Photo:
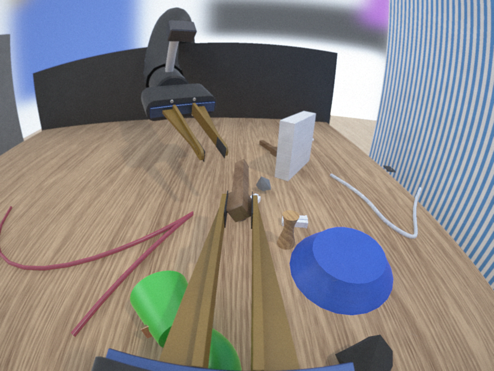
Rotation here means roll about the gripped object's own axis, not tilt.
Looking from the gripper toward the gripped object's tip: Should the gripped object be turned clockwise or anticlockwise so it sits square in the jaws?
clockwise
